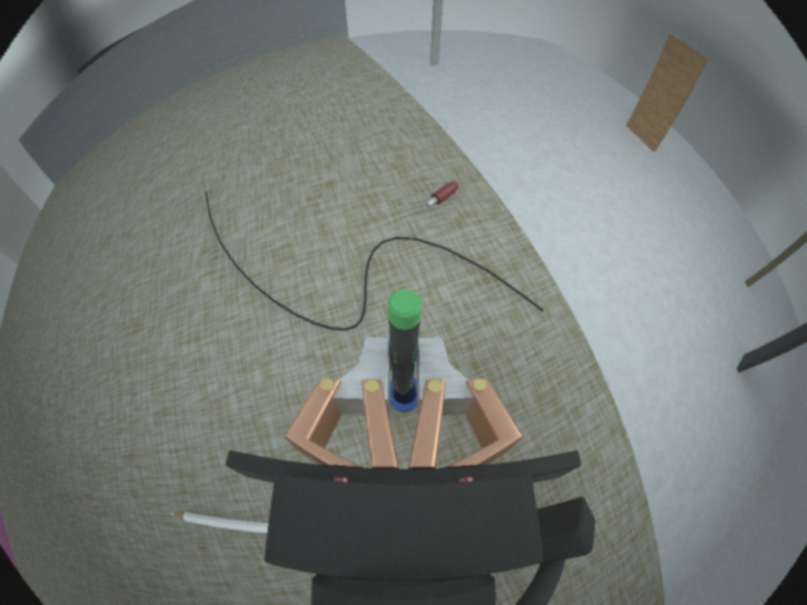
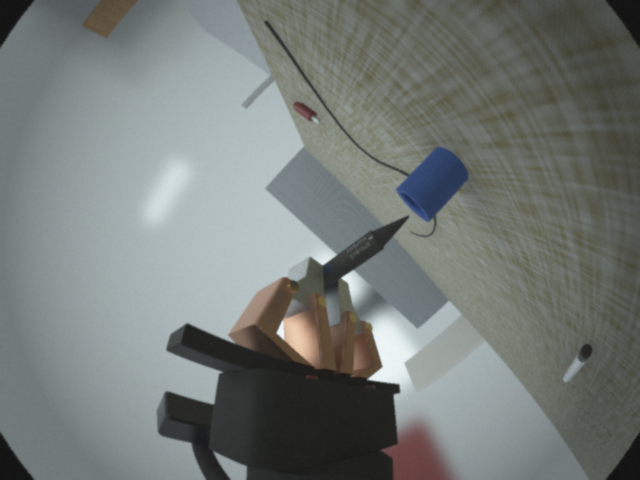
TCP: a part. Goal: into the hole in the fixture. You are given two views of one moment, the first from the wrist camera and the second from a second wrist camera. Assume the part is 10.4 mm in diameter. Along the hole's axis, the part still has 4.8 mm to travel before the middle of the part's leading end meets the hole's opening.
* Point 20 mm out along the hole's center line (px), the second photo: (381, 236)
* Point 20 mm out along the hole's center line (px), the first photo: (404, 387)
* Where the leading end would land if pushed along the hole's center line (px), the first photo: (402, 395)
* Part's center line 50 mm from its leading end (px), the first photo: (403, 355)
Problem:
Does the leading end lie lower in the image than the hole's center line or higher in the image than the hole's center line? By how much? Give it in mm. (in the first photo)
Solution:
Lower, 1.8 mm
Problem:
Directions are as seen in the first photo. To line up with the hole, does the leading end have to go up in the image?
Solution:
Yes
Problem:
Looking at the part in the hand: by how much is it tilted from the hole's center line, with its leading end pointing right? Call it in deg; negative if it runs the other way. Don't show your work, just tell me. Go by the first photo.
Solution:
-0.8
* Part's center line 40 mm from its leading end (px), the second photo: (339, 266)
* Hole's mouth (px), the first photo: (404, 392)
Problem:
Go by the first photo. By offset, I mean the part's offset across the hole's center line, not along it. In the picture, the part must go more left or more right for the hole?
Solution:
More right
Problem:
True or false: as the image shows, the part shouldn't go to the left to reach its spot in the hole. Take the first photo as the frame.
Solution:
True
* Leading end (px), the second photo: (409, 216)
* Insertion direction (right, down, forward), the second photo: [0.69, -0.70, -0.19]
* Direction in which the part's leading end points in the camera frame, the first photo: [-0.01, 0.59, 0.81]
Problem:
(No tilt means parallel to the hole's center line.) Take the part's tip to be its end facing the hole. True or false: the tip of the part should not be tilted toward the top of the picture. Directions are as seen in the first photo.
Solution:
False
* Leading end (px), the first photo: (402, 394)
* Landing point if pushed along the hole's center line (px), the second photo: (416, 208)
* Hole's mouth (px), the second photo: (412, 205)
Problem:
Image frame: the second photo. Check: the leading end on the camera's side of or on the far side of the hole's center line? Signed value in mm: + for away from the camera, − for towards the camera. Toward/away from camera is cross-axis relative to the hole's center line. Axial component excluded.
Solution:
-0.5
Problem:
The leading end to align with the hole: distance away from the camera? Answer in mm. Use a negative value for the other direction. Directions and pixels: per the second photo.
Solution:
0.5
